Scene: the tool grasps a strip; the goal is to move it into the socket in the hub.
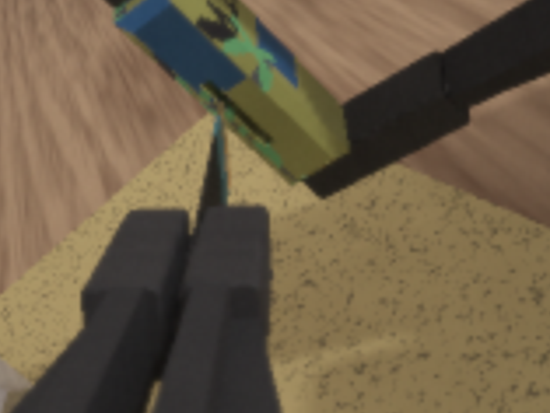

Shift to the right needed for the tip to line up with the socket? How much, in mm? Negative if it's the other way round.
+2.7
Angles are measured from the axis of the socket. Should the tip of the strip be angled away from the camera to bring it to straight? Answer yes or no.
no
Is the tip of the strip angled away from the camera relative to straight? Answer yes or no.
yes
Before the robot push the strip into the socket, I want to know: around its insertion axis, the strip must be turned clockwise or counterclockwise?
Counterclockwise
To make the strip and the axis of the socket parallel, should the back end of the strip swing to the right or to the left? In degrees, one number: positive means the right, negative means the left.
+7.5
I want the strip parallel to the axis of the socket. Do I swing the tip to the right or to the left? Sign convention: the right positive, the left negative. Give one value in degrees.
-7.5
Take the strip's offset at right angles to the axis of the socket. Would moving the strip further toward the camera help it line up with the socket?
Yes
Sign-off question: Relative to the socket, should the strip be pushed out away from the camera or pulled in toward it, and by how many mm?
In toward the camera, 5.3 mm
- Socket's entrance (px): [239, 114]
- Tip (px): [225, 142]
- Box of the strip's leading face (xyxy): [219, 101, 231, 180]
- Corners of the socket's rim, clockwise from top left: [202, 86], [209, 81], [274, 141], [266, 146]
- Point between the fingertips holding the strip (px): [199, 246]
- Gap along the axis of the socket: 1.1 mm
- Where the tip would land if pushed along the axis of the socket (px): [225, 138]
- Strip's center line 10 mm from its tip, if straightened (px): [226, 180]
